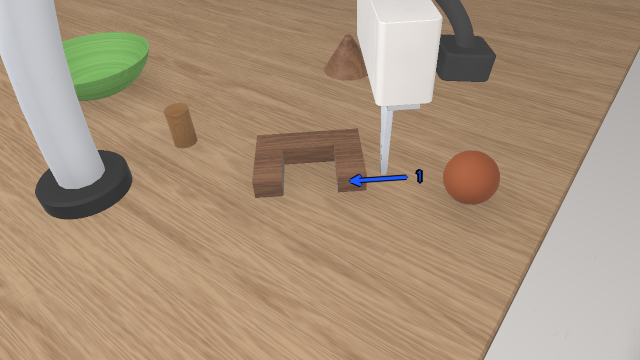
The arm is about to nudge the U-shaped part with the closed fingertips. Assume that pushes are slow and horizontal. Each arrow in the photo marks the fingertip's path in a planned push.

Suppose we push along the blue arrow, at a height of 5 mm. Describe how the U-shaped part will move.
It slides, and turns clockwise by about 5° (seen from above).
